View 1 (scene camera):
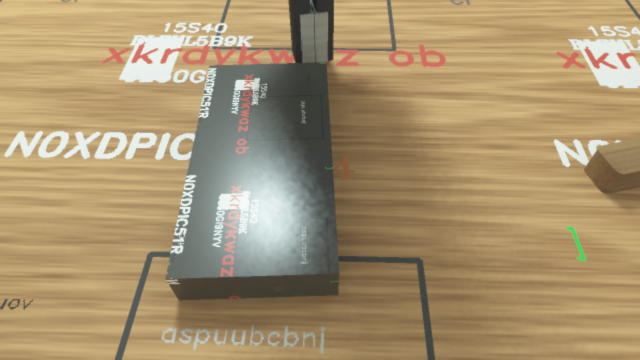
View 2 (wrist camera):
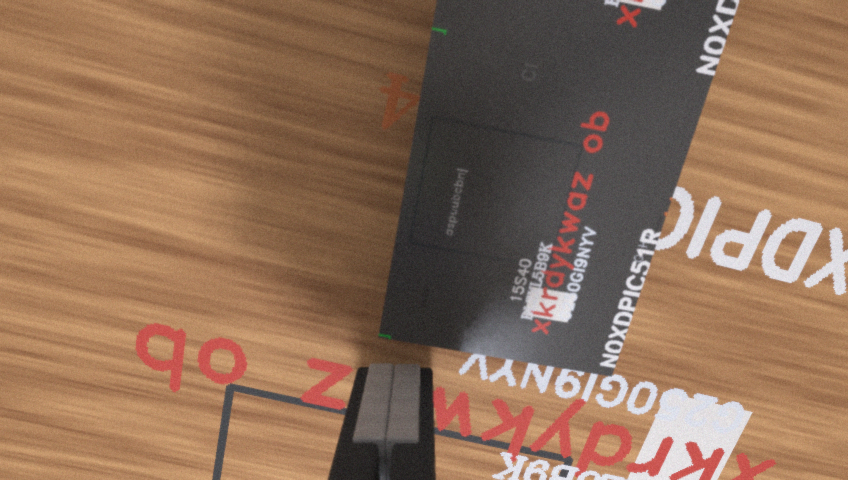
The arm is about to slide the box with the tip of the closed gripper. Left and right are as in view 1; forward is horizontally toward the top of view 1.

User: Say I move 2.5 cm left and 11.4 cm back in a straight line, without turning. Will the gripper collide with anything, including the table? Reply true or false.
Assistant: true
